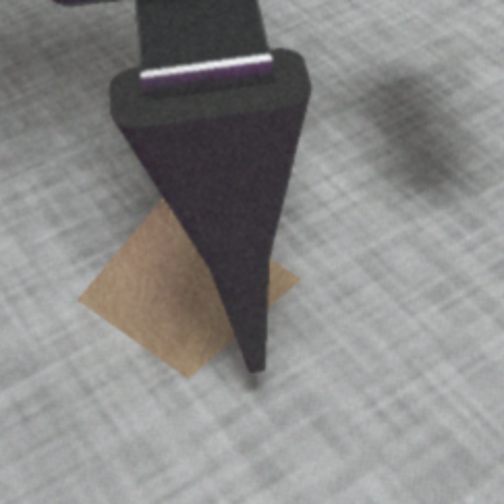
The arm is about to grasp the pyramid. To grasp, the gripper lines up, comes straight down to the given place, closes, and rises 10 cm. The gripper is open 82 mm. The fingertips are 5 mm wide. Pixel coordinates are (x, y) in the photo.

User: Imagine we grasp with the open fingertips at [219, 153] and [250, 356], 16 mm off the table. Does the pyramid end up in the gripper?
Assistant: No
